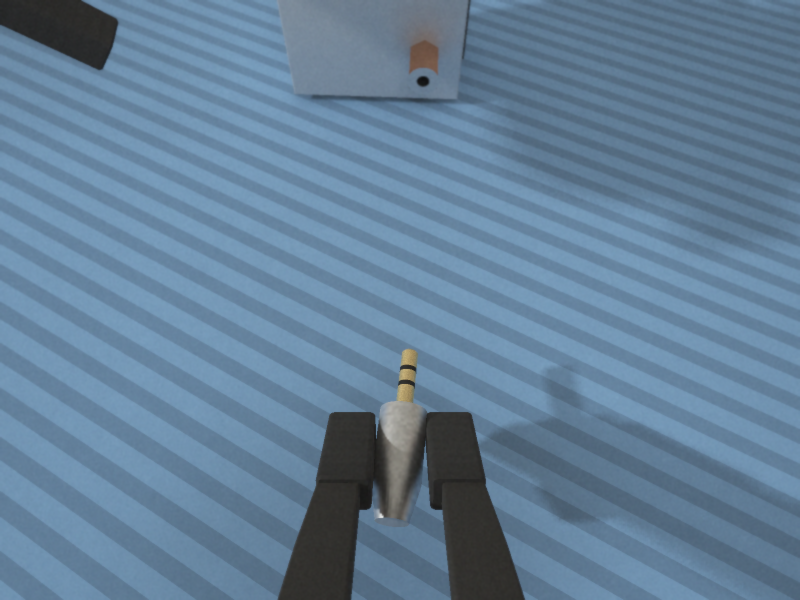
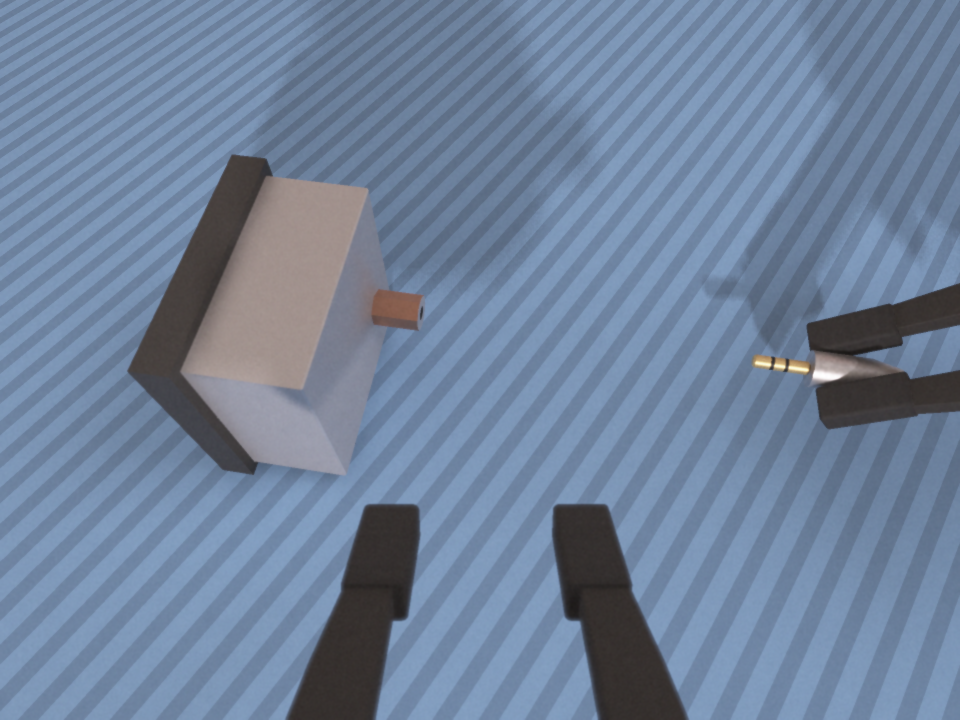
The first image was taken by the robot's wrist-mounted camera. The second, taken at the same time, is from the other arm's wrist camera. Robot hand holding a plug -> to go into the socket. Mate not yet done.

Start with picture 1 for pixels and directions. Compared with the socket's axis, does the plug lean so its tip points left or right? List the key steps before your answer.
Tip at (410, 351)
30 mm back along its center line: (395, 491)
If it were straight, that would be at (404, 495)
The difference has a component of 9.5 px left
At about 5.33 px/mm, that's 9.5 / 5.33 = 1.8 mm
Its rear end leans asin(1.8 / 30) = 3° that way, so its tip points right
Answer: Right

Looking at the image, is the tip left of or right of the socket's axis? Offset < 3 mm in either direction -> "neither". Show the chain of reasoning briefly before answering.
Tip at (410, 351), socket at (423, 81)
Gap along the axis ≈ 88.9 mm
Pushed straight in, it lands at (420, 81)
Its miss has a component of 2.4 px left
Scale that way ≈ 3.34 px/mm
Offset = 2.4 / 3.34 = 0.7 mm
Answer: neither

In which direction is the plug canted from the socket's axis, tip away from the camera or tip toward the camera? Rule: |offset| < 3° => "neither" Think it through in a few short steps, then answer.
Tip at (410, 351)
30 mm back along its center line: (395, 491)
If it were straight, that would be at (404, 495)
The difference has a component of 2.8 px toward the camera
At about 1.11 px/mm, that's 2.8 / 1.11 = 2.5 mm
Its rear end leans asin(2.5 / 30) = 5° that way, so its tip points away from the camera
Answer: Away

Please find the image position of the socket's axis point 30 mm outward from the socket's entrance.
(420, 154)

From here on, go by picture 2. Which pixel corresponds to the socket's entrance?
(421, 313)

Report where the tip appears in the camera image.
(752, 360)

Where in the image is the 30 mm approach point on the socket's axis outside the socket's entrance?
(530, 327)

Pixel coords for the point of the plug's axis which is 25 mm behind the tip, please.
(855, 375)

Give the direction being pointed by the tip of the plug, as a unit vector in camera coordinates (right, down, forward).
[-0.97, -0.15, 0.19]

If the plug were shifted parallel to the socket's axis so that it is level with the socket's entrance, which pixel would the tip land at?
(420, 315)

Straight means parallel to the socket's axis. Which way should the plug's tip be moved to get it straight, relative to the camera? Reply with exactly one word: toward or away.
toward

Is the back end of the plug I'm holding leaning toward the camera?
Yes.

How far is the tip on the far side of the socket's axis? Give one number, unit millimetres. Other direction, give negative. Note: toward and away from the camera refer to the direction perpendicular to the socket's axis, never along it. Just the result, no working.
-0.4
